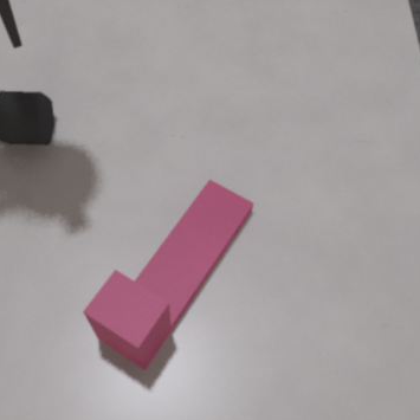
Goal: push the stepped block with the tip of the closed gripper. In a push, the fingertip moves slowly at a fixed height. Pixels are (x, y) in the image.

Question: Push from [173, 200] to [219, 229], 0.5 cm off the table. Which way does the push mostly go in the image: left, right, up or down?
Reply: right

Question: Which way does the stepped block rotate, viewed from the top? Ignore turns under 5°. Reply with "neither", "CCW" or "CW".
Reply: CW
